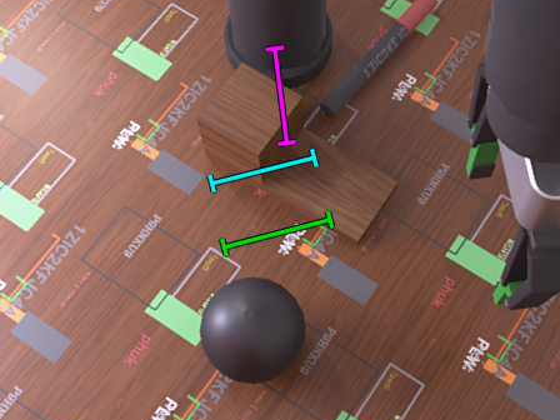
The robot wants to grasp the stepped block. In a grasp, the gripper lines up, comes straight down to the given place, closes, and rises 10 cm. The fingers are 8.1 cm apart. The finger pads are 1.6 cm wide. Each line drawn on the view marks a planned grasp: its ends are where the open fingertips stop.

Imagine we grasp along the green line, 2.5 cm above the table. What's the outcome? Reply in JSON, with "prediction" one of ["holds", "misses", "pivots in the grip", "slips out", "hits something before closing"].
{"prediction": "misses"}
